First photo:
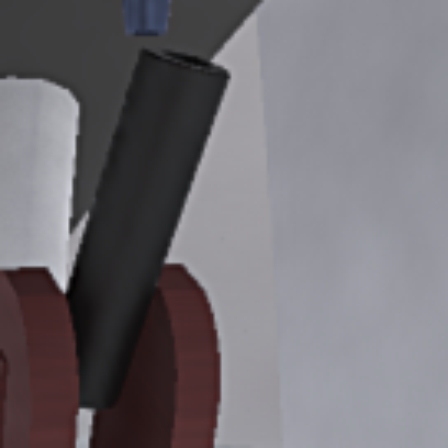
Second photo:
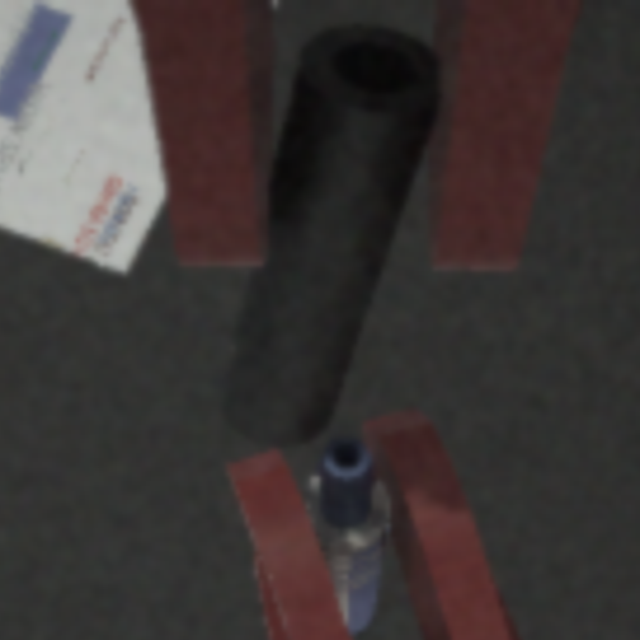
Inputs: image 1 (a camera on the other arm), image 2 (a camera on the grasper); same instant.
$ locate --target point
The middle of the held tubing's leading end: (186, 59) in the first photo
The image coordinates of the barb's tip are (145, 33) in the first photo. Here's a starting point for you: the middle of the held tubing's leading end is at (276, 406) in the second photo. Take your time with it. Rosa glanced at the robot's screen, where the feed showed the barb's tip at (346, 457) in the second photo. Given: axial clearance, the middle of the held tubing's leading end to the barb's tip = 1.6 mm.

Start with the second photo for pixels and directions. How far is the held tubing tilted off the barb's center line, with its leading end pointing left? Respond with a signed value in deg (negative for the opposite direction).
10
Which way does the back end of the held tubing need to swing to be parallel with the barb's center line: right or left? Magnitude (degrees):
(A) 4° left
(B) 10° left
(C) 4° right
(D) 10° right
B
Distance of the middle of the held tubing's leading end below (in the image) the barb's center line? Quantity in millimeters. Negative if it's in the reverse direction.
-3.7
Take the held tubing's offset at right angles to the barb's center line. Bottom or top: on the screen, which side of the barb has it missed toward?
top
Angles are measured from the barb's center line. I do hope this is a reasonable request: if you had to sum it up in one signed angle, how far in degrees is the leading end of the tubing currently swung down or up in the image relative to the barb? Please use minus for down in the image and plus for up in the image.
-20°
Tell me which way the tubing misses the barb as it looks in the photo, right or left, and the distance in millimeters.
Left, 5.1 millimeters
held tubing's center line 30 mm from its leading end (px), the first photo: (93, 343)
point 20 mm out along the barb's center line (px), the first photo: (144, 260)
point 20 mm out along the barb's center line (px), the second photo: (348, 384)
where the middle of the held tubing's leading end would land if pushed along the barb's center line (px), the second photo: (277, 412)
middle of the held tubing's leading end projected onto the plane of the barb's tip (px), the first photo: (187, 42)
